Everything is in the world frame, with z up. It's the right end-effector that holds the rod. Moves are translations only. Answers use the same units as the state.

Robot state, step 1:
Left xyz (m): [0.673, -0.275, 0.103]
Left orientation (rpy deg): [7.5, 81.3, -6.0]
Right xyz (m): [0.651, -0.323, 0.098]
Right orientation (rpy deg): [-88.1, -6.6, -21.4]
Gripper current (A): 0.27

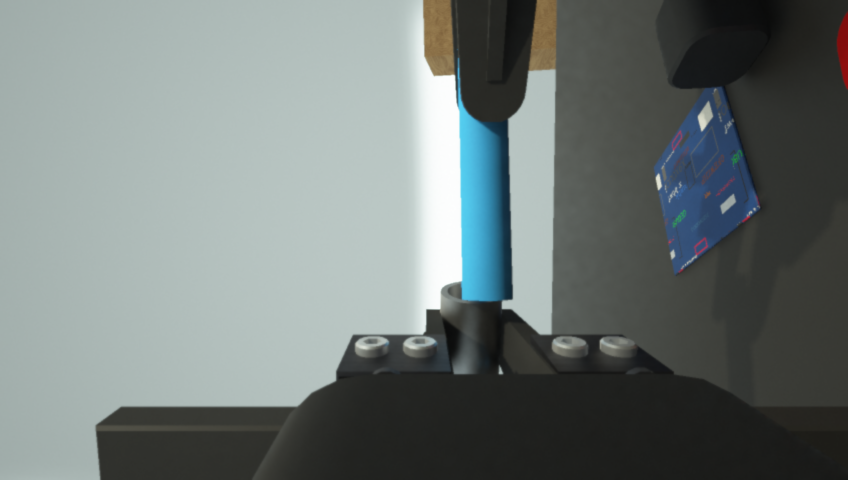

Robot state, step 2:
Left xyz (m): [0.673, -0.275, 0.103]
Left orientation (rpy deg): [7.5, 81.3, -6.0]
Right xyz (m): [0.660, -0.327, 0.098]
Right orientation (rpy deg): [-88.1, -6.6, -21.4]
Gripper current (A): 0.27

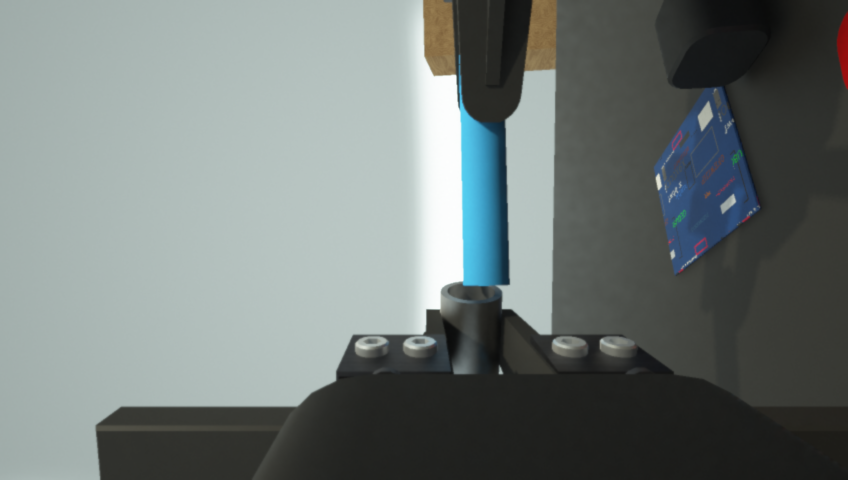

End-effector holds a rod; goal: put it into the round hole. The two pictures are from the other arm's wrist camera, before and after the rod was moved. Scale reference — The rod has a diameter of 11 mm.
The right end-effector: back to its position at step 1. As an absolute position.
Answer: [0.651, -0.323, 0.098]
